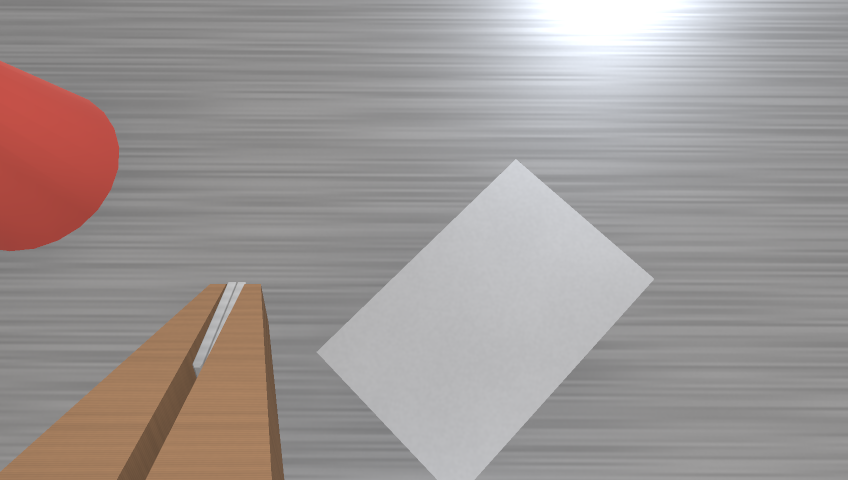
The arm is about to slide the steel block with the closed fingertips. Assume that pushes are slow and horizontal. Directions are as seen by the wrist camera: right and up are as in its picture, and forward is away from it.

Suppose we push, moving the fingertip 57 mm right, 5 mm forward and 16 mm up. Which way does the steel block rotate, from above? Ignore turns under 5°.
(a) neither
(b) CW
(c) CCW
b

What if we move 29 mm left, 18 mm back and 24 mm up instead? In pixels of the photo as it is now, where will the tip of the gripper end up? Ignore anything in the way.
(50, 179)
